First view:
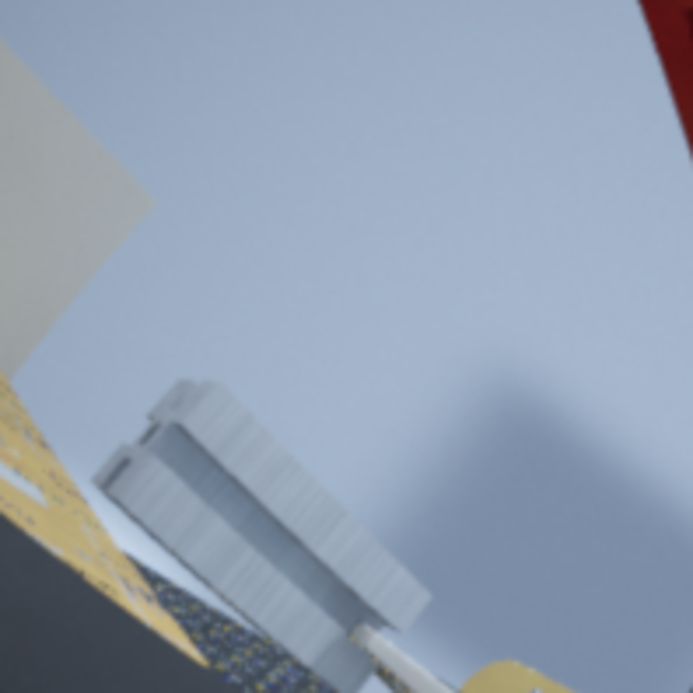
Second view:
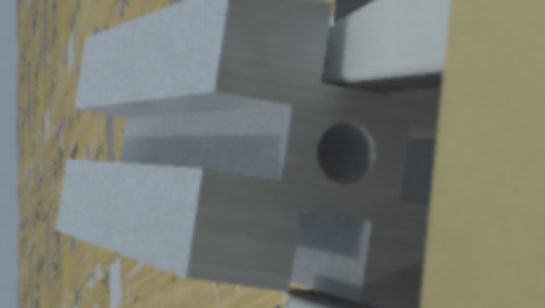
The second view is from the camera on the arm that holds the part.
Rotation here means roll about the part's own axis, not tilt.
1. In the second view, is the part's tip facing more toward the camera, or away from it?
Away
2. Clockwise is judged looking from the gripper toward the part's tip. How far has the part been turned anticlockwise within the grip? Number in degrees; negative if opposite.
-3
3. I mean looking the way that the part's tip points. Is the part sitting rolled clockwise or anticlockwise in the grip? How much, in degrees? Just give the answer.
3° clockwise
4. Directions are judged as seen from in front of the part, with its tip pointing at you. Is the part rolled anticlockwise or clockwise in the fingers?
Anticlockwise
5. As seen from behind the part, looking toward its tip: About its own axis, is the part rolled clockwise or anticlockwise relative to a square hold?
Clockwise
